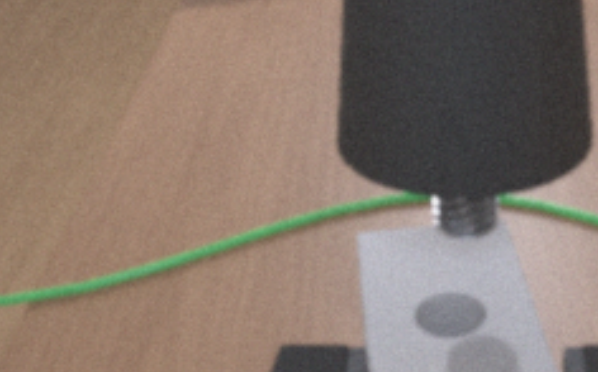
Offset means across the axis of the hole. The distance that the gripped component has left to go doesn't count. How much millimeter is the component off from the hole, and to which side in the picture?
2.2 mm to the right
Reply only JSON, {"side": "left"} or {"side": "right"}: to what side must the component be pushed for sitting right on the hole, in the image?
{"side": "left"}
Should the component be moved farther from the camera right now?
No
